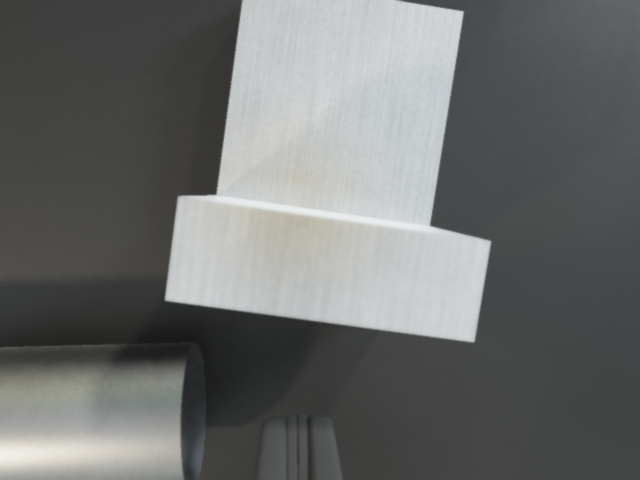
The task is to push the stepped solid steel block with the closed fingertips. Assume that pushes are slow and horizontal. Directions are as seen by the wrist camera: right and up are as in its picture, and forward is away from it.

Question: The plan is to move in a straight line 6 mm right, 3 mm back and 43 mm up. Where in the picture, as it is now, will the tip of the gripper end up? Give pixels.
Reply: (324, 235)

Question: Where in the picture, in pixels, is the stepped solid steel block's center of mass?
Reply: (328, 183)

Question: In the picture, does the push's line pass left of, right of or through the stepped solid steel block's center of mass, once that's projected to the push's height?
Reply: Through it

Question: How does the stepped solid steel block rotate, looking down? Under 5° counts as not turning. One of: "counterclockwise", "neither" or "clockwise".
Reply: neither

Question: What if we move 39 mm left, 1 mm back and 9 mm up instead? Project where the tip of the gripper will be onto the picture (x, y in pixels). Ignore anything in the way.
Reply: (118, 385)

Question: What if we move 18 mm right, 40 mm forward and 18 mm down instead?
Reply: (366, 445)

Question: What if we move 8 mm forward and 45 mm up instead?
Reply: (298, 226)
